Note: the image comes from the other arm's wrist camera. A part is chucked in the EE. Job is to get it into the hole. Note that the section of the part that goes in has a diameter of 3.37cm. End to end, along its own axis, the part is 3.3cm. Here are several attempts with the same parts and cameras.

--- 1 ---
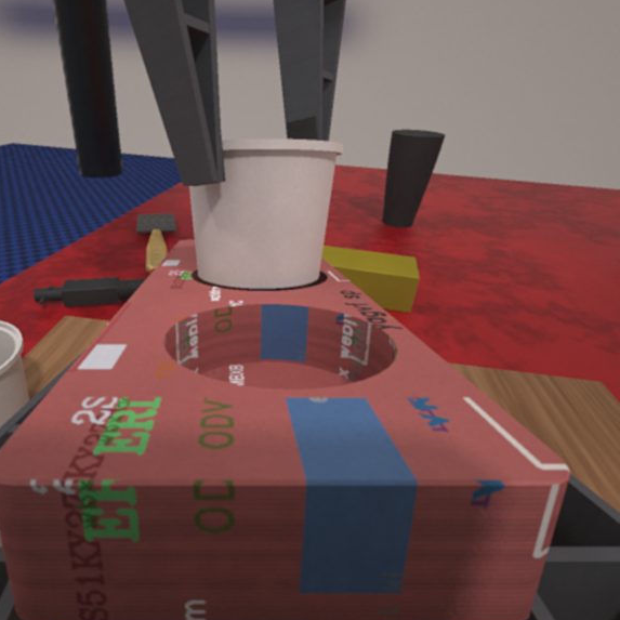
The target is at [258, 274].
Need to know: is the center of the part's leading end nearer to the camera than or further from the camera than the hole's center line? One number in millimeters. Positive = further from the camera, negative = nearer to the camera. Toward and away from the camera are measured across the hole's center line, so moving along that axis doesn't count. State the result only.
-0.1
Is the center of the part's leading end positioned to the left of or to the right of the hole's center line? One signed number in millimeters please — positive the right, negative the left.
-0.2

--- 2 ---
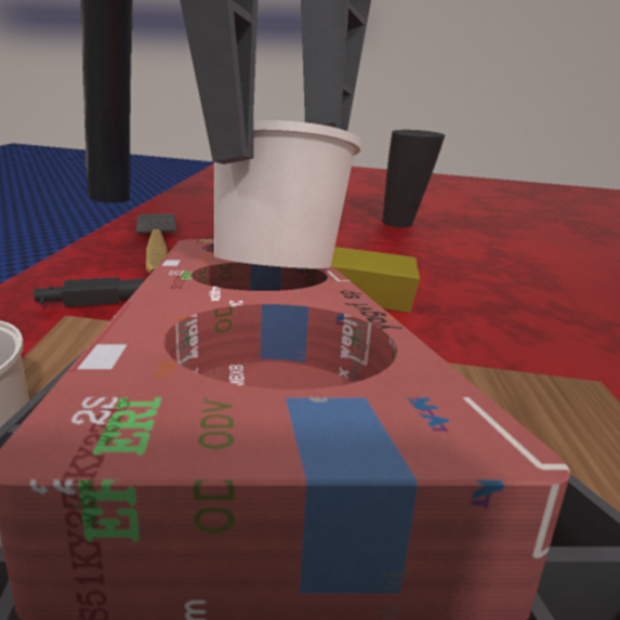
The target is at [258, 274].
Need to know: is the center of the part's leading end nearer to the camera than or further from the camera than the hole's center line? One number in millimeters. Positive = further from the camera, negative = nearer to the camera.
+5.7
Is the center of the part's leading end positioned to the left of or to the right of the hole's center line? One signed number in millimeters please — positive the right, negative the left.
+3.7

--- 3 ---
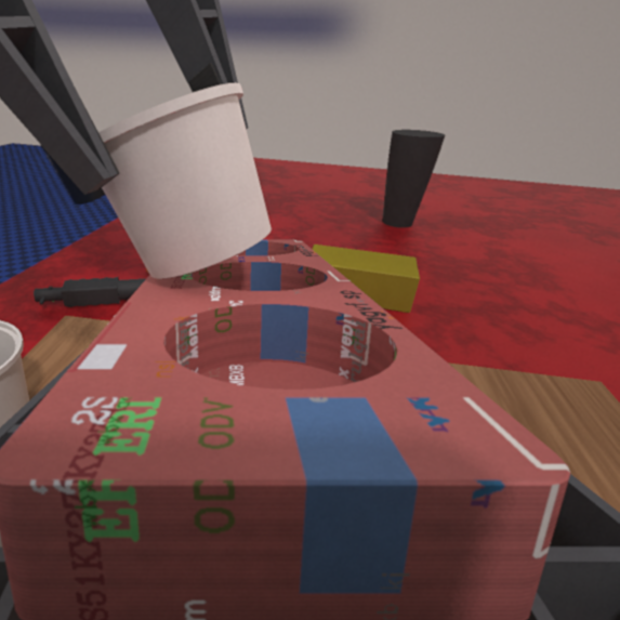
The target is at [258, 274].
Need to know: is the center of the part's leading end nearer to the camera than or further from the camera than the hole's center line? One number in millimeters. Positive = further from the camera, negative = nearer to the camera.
-5.9
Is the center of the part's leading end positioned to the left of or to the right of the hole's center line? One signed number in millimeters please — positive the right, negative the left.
-13.2

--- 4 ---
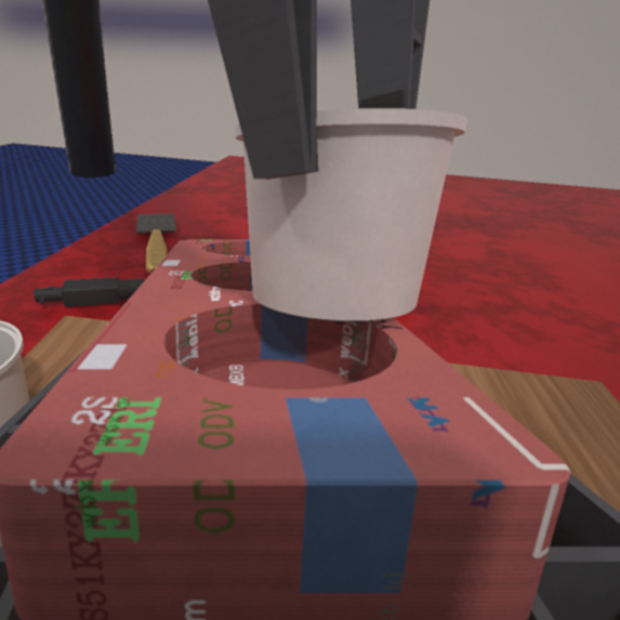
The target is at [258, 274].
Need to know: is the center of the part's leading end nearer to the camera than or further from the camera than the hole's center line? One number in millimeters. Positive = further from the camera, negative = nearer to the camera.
-26.4
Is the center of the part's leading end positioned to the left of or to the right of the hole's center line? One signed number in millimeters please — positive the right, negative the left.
+17.7

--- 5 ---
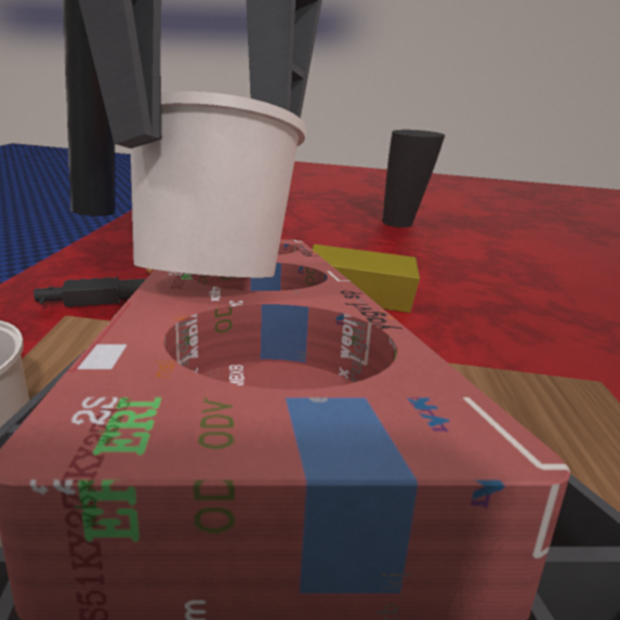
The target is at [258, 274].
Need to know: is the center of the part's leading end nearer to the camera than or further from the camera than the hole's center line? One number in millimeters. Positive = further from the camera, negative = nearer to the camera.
-15.4
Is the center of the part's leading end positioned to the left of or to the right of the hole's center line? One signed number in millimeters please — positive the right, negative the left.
-14.1

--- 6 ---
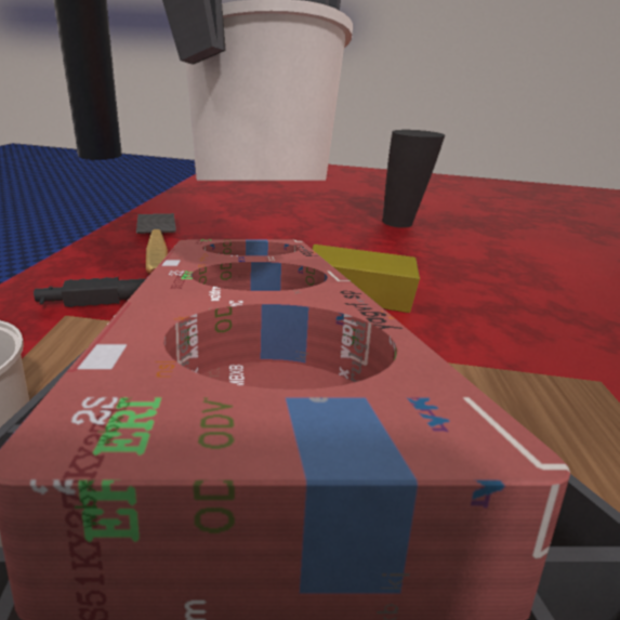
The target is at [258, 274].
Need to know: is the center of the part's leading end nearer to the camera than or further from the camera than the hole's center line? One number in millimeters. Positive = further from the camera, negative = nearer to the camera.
0.0
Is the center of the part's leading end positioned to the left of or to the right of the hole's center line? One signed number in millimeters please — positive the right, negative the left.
0.0

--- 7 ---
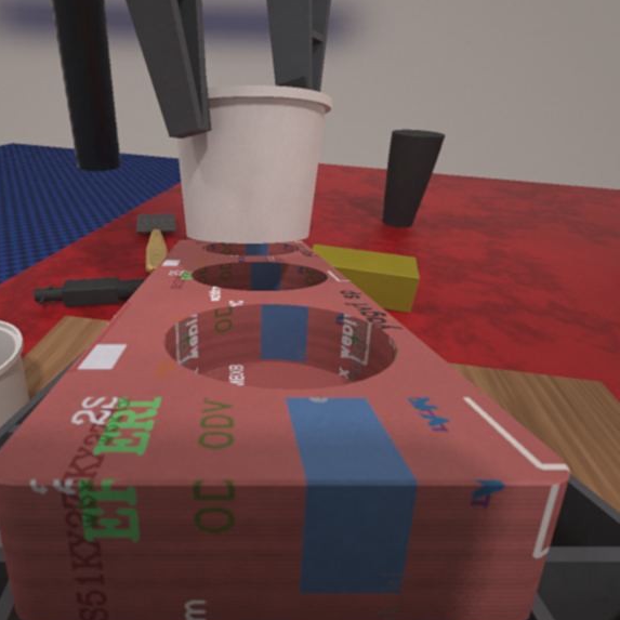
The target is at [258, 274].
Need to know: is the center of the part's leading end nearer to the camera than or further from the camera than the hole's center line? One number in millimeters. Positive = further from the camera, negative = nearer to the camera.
+2.2
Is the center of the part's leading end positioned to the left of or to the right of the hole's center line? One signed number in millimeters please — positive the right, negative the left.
-3.3

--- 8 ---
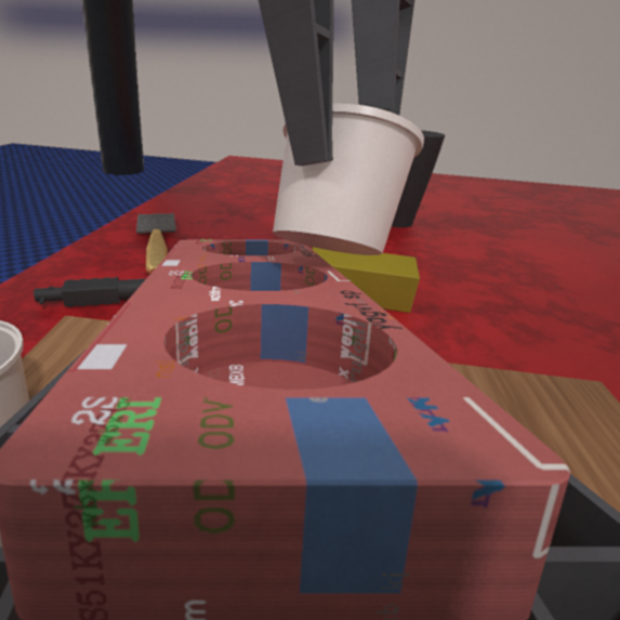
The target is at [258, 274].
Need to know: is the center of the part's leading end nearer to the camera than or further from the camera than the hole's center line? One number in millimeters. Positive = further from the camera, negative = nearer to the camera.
+17.6
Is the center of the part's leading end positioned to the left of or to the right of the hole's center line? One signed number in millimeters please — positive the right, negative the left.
+19.3
